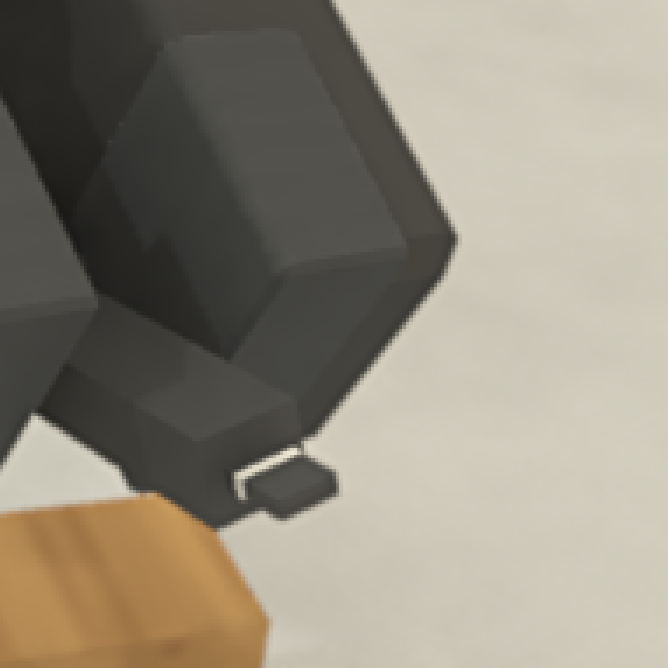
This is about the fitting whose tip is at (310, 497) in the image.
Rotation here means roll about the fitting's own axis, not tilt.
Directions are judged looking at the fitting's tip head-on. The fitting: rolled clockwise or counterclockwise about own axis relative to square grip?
Counterclockwise

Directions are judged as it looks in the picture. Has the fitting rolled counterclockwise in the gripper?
Yes
